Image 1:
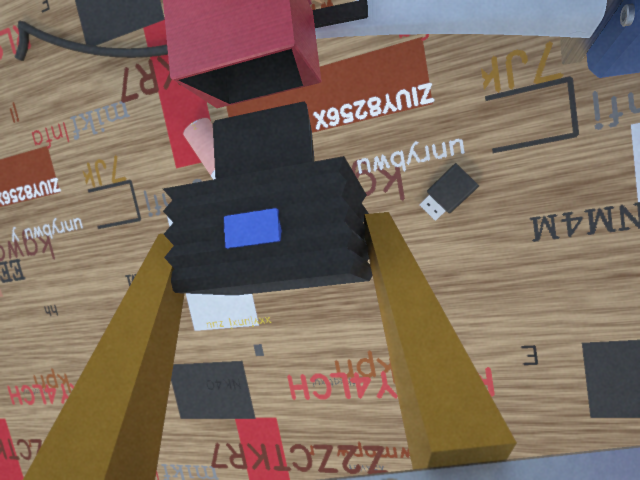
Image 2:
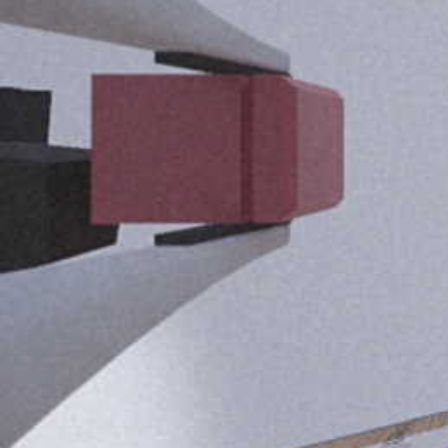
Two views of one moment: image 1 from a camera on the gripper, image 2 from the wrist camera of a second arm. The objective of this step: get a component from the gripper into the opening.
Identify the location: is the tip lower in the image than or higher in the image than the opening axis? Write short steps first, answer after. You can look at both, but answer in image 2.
Tip at (89, 206), opening at (144, 148)
Gap along the axis ≈ 8.6 mm
Pushed straight in, it lands at (143, 206)
Its miss has a component of 57.4 px toward the bottom of the picture
Scale that way ≈ 5.89 px/mm
Offset = 57.4 / 5.89 = 9.7 mm
So: lower
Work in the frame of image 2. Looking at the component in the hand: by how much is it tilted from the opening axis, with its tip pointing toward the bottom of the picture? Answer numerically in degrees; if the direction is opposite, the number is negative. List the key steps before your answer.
Tip at (89, 206)
10 mm back along its center line: (27, 200)
If it were straight, that would be at (27, 206)
The difference has a component of 5.9 px toward the top of the picture
At about 5.98 px/mm, that's 5.9 / 5.98 = 1.0 mm
Its back end leans asin(1.0 / 10) = 6° that way, so its tip points toward the bottom of the picture
So: 6
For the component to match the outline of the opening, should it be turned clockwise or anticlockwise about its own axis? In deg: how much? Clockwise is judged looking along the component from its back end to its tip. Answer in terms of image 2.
anticlockwise, 3°
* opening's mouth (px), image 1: (250, 81)
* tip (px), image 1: (269, 122)
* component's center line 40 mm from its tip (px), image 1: (279, 259)
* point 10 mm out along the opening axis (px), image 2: (82, 148)
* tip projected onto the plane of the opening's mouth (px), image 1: (266, 94)
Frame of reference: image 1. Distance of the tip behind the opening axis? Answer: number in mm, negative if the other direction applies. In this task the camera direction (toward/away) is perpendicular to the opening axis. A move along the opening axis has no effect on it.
8.9
